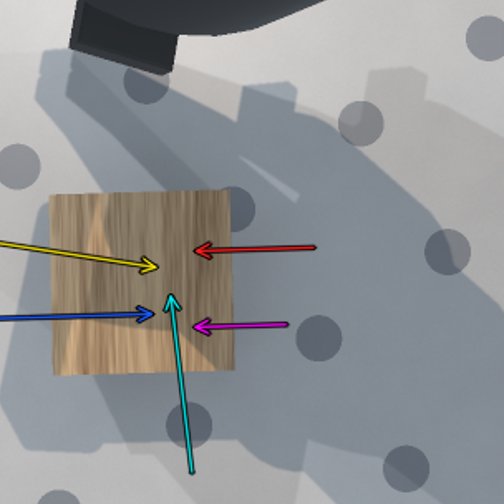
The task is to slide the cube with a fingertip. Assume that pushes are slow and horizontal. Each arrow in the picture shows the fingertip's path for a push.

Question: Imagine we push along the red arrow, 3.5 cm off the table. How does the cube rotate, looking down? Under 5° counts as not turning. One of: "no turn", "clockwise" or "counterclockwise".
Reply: counterclockwise
